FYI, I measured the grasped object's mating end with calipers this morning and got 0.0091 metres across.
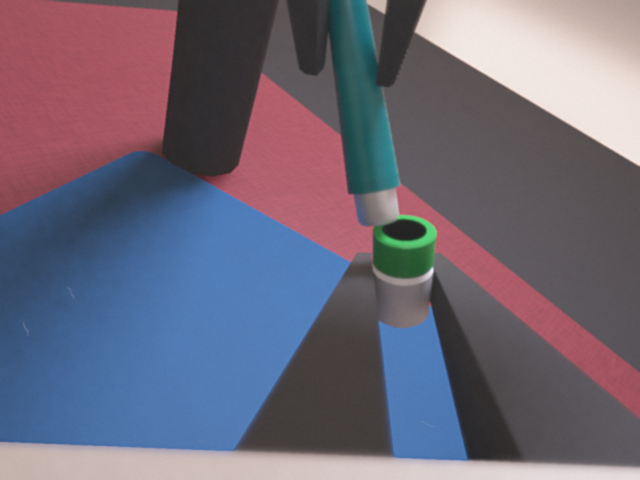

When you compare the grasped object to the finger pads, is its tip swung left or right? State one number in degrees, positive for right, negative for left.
19.7

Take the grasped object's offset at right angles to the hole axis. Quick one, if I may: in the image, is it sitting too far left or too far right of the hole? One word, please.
left

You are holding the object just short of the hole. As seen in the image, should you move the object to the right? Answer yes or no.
Yes

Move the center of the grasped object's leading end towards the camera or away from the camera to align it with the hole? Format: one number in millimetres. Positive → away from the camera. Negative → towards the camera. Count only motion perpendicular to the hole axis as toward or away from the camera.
0

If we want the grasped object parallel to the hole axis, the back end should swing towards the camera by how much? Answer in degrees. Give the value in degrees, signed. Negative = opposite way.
17.7

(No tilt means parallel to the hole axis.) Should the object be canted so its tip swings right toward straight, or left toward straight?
Left

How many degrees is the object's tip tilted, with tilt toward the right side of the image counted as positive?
10.0°
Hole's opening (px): (404, 229)
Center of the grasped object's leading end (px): (378, 221)
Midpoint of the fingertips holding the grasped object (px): (349, 76)
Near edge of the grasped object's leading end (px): (377, 225)
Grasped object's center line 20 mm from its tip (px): (364, 128)
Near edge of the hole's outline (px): (404, 241)
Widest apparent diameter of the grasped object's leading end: 37 px
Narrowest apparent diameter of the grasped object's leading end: 7 px
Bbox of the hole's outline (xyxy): [382, 218, 427, 241]
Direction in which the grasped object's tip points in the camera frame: [0.17, 0.96, 0.22]
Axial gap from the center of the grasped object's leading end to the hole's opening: 2 mm
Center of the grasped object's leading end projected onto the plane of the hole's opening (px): (378, 227)
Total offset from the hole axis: 6 mm
